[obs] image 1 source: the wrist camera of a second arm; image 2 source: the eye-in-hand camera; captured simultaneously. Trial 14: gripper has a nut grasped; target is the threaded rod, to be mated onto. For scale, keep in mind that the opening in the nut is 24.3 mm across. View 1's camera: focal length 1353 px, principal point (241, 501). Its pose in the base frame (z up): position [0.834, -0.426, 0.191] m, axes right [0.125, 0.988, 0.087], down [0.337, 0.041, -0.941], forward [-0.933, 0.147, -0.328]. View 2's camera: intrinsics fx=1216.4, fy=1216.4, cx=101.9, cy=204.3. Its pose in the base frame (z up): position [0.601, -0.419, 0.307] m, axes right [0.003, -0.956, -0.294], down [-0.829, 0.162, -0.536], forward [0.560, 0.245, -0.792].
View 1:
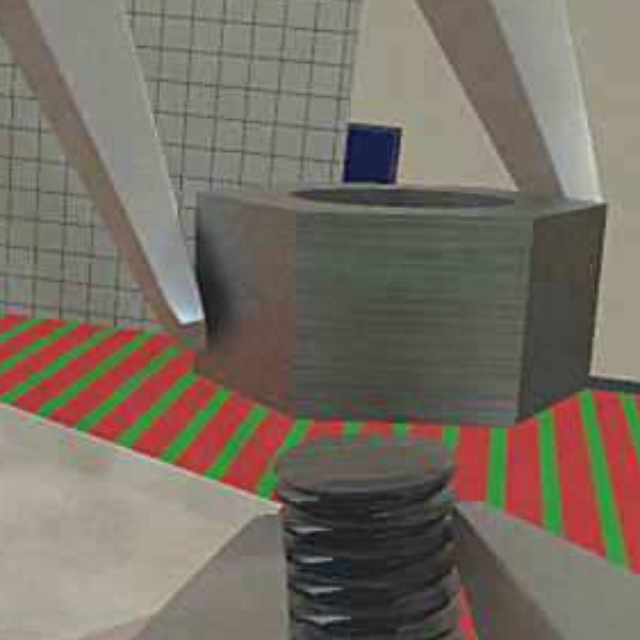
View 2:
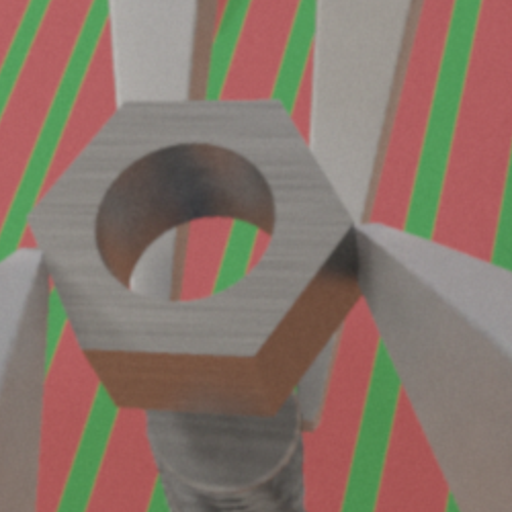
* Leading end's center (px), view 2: (209, 289)
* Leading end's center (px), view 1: (389, 382)
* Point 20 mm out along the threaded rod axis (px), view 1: (356, 295)
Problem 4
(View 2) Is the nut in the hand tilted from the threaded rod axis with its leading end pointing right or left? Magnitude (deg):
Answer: 5.5 degrees right
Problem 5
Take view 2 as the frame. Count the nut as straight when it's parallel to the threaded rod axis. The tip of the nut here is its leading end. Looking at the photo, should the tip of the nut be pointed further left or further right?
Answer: It should be pointed further left.
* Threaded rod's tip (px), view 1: (363, 454)
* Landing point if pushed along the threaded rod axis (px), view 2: (214, 325)
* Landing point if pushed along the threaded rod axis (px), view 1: (394, 487)
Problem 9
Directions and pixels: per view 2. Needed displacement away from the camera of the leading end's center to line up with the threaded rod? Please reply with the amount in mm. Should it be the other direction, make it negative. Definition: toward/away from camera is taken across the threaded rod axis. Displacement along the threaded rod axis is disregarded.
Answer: -14.8
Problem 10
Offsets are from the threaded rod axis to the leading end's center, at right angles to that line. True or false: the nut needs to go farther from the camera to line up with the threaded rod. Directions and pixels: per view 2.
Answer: False
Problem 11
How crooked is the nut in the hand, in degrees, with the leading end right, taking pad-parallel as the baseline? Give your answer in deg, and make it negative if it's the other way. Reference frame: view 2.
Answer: 10.7
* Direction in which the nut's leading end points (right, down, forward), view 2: [0.24, 0.51, 0.83]
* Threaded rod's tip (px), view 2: (222, 415)
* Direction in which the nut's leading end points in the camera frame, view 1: [-0.03, 0.95, 0.30]
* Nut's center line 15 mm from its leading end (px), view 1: (397, 248)
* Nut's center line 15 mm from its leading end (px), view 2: (190, 239)
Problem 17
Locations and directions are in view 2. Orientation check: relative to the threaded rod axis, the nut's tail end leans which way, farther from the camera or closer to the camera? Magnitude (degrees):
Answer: 1.1 degrees farther
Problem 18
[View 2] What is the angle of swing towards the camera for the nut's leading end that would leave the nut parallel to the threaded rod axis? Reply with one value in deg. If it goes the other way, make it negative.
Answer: -1.1
